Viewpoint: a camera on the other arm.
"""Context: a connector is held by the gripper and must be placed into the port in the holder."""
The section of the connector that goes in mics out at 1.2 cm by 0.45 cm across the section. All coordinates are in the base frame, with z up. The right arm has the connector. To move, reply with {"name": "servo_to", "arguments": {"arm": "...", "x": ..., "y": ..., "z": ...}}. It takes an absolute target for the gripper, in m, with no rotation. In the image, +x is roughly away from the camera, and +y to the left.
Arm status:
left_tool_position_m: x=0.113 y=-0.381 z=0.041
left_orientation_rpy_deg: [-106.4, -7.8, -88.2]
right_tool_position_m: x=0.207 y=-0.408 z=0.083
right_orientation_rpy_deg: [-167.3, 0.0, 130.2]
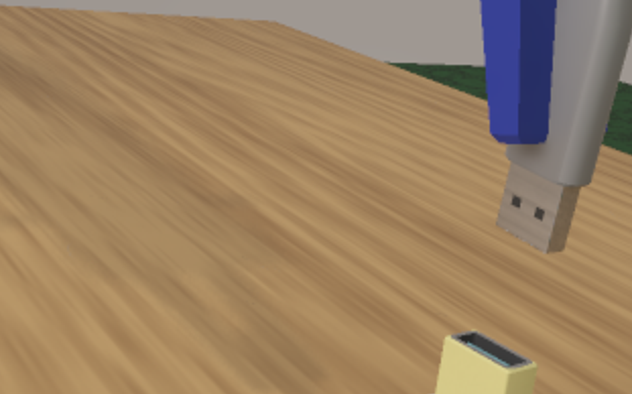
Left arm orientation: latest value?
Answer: [-106.4, -7.8, -88.2]
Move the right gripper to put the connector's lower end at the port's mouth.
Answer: {"name": "servo_to", "arguments": {"arm": "right", "x": 0.203, "y": -0.404, "z": 0.064}}
